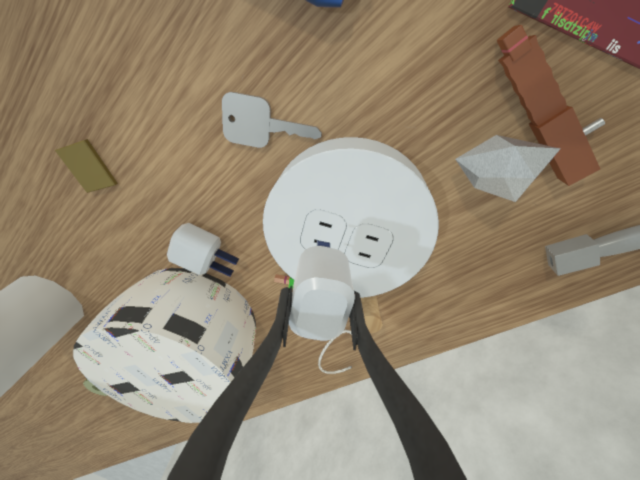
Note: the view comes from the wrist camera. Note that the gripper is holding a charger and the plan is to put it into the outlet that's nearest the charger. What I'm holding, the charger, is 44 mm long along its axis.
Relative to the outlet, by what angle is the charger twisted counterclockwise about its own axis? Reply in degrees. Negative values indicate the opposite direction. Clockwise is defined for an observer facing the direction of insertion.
+3
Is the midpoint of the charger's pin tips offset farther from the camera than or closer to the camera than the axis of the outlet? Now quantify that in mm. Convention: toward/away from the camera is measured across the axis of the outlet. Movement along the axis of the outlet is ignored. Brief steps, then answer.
Tip at (320, 253), outlet at (322, 233)
Gap along the axis ≈ 26.8 mm
Pushed straight in, it lands at (326, 225)
Its miss has a component of 8.7 px closer to the camera
Scale that way ≈ 1.48 px/mm
Offset = 8.7 / 1.48 = 5.9 mm
Answer: closer, 5.9 mm
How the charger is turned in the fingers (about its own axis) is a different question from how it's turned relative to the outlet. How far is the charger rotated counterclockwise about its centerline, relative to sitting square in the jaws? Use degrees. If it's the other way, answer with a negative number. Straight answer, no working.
-8
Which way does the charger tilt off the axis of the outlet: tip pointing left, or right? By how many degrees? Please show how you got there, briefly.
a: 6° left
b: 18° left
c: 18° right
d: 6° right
Tip at (320, 253)
30 mm back along its center line: (320, 291)
If it were straight, that would be at (312, 296)
The difference has a component of 7.5 px right
At about 2.48 px/mm, that's 7.5 / 2.48 = 3.0 mm
Its back end leans asin(3.0 / 30) = 6° that way, so its tip points left
Answer: a
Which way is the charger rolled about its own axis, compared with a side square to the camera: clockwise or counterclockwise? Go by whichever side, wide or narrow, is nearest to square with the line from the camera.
clockwise
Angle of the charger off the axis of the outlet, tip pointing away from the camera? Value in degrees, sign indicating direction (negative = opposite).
+7
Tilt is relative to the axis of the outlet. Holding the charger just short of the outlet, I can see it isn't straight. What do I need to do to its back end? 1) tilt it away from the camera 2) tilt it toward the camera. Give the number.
1
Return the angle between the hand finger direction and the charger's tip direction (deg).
0°
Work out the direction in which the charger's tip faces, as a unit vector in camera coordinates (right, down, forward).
[0.00, -0.47, 0.88]
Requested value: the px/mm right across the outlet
1.7
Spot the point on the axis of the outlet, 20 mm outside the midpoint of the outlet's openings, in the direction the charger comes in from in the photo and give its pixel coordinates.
(318, 254)
